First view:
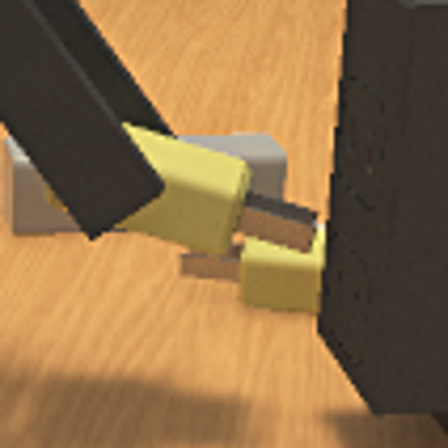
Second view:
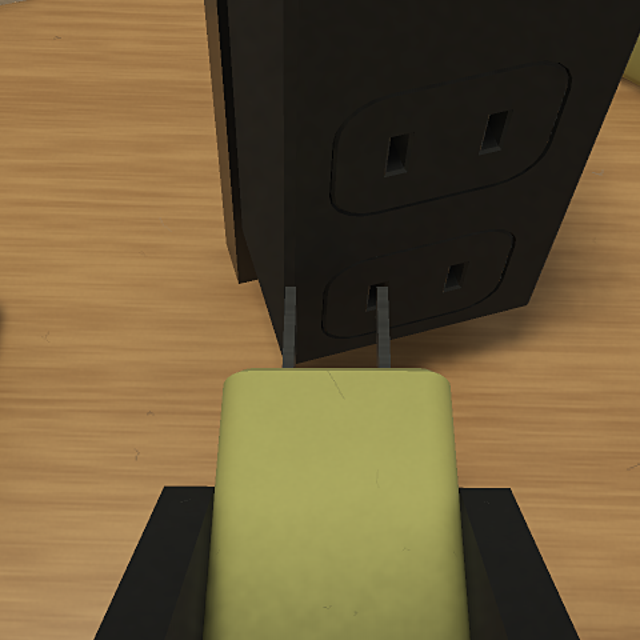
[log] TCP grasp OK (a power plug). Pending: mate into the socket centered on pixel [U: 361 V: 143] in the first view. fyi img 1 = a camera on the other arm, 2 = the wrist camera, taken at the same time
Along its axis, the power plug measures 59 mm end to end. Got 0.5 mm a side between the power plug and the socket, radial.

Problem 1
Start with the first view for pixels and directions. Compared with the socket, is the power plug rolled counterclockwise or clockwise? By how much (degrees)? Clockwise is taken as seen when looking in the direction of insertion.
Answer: 0°

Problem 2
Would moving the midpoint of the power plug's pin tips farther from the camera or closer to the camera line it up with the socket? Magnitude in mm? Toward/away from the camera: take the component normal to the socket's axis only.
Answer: closer, 21.6 mm

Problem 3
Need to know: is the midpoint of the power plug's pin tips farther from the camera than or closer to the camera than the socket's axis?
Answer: farther

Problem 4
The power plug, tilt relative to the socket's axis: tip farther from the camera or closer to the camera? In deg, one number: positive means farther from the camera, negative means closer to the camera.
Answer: -13

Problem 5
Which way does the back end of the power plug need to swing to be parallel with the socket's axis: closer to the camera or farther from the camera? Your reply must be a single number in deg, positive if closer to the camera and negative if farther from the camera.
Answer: 13

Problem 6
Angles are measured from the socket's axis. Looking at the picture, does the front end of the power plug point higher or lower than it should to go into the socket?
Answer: lower

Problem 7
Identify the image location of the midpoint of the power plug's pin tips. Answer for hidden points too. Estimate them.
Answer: (314, 232)

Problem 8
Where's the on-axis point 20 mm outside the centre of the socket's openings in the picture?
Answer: (269, 143)

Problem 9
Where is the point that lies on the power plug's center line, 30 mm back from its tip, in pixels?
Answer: (185, 193)

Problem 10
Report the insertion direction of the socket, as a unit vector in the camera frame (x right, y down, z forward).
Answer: [0.97, -0.03, 0.25]

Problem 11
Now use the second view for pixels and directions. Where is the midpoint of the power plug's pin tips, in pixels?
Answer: (336, 300)

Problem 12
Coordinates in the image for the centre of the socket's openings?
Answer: (447, 144)

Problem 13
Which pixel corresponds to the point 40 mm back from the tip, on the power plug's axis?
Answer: (336, 550)

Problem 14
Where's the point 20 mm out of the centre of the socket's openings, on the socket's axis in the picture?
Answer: (504, 278)

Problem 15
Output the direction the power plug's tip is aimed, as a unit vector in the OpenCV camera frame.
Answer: [0.02, -0.79, 0.61]

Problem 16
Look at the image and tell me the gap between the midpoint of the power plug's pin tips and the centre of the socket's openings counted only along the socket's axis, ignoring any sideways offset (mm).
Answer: 4.2 mm

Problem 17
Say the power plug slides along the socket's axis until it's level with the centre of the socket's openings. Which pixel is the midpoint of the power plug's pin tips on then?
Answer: (327, 275)

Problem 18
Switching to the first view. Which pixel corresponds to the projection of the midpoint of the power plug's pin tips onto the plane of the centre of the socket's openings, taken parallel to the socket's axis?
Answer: (332, 232)

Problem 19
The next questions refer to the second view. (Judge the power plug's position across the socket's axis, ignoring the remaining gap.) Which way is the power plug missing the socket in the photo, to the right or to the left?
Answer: It's missing it to the left.

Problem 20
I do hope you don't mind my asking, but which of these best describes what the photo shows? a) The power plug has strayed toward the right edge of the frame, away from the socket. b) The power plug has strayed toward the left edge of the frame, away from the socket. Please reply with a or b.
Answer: b
